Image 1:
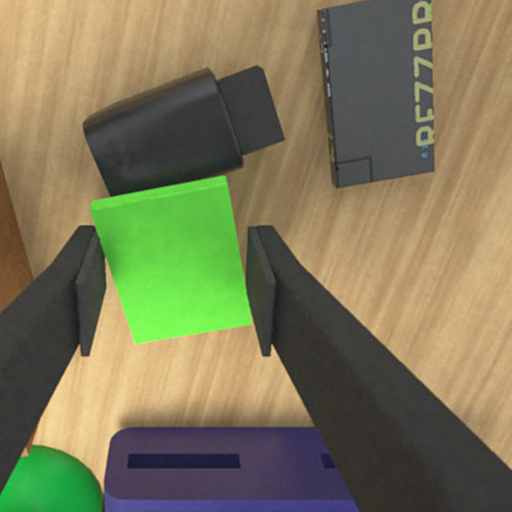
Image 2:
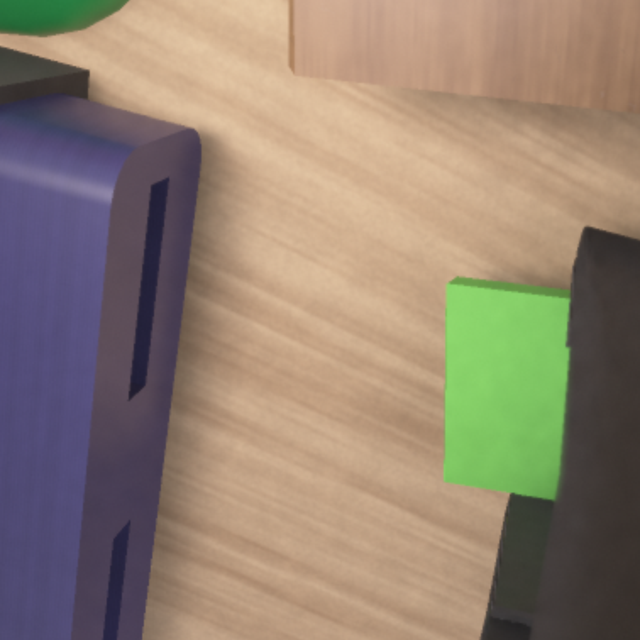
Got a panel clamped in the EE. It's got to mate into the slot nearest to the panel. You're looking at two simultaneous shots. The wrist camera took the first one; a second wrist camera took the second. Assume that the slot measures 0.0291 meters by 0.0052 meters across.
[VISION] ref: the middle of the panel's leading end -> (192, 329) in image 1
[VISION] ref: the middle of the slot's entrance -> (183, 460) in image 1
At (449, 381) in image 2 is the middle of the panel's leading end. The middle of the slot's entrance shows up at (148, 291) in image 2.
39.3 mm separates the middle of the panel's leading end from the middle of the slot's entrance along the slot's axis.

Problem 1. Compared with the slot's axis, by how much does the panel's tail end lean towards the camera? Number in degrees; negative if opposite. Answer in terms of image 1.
13

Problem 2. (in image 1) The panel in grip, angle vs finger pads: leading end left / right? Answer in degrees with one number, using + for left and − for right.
-12

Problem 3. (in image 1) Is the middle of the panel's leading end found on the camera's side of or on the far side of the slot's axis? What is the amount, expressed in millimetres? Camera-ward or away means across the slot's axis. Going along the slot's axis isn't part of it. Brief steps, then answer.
Image 1: leading end at (192, 329), slot at (183, 460)
Image 2: leading end at (449, 381), slot at (148, 291)
Let g be the gap along the axis, d the offset away from image 1's camera, and s the offset to the right in image 1
s ≈ 1.9 mm
In image 1 it looks 28.6 mm out along the axis: 0.73 g + 0.68 d - 0.01 s = 28.6
In image 2 it looks 37.2 mm out along the axis: 0.94 g + 0.31 d + 0.13 s = 37.2
Solving: g = 39.4 mm, d = -0.2 mm
Final answer: Camera's side, 0.2 mm

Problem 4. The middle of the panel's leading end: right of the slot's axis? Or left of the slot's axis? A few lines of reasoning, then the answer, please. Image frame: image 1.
Leading end at (192, 329), slot at (183, 460)
Gap along the axis ≈ 39.3 mm
Pushed straight in, it lands at (191, 461)
Its miss has a component of 7.4 px right
Scale that way ≈ 3.86 px/mm
Offset = 7.4 / 3.86 = 1.9 mm
Final answer: Right
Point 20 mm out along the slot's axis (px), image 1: (184, 397)
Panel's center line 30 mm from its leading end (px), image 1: (165, 223)
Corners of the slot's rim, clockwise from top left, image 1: (128, 453), (238, 453), (241, 468), (126, 468)
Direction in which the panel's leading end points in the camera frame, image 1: [0.20, 0.81, 0.54]
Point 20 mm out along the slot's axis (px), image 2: (305, 331)
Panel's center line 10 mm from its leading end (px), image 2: (522, 392)
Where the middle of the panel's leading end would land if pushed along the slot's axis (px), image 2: (146, 305)

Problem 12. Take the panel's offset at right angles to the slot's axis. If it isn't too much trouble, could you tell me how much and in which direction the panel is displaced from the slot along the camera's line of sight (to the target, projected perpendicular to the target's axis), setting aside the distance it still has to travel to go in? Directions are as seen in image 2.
0.7 mm away from the camera
